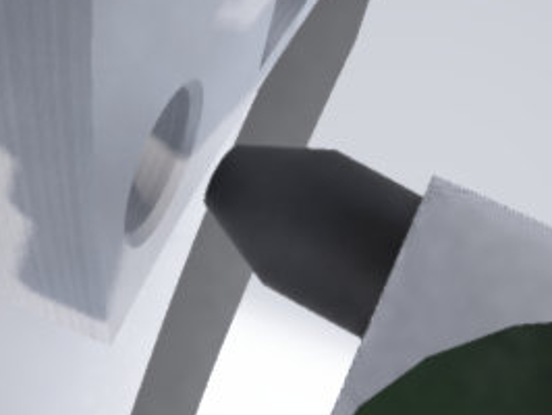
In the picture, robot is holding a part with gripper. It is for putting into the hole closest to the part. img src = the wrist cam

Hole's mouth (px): [165, 163]
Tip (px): [223, 175]
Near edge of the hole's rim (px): [144, 156]
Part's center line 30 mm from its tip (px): [372, 257]
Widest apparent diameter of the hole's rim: 158 px
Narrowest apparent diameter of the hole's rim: 40 px
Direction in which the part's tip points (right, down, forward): [-0.88, -0.48, -0.03]
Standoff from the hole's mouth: 9.5 mm
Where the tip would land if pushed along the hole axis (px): [175, 157]
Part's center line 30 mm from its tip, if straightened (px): [381, 237]
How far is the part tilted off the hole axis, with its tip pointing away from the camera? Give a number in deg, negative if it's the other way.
6
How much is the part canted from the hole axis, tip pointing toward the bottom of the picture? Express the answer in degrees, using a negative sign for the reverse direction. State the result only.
-7
